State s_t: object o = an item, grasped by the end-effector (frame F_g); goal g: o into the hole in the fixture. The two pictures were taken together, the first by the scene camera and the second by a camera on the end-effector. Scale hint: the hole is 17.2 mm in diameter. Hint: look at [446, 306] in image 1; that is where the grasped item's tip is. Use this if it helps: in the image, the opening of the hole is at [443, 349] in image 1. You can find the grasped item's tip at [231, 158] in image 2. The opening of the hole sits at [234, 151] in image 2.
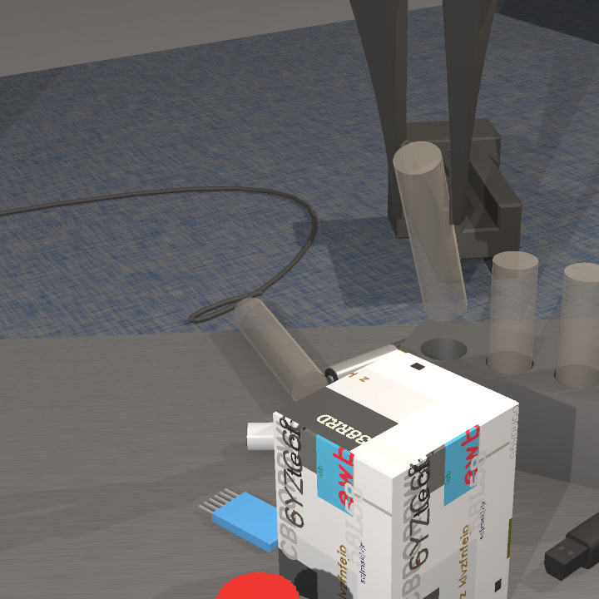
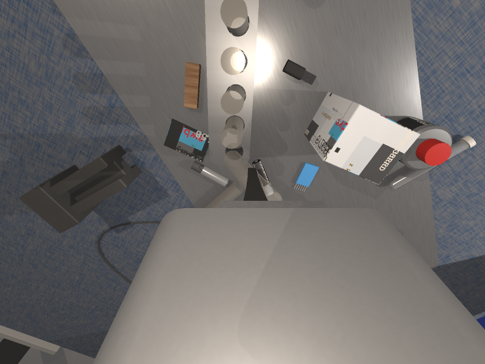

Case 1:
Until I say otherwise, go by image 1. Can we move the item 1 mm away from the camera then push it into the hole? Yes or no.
No. That move goes the wrong way. Tilt the item's back end 8 degrees right and 23 degrees away from the camera, pivoting on its tip. Move the item 1 mm towards the camera. Then push it straight in.
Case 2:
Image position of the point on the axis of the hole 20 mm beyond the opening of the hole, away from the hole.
[445, 300]
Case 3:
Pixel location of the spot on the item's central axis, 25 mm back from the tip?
[437, 259]
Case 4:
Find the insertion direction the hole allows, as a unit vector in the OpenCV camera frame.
[0.02, 0.90, 0.44]
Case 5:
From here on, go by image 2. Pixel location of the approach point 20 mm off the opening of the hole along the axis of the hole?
[232, 159]
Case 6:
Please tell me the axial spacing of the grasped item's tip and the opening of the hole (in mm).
17
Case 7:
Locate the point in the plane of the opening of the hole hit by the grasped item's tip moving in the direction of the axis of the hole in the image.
[232, 151]
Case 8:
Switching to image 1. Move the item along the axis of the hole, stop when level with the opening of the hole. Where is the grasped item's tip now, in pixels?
[444, 347]
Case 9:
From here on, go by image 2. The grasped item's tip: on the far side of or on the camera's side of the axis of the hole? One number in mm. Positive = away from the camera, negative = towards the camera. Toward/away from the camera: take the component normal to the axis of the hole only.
0
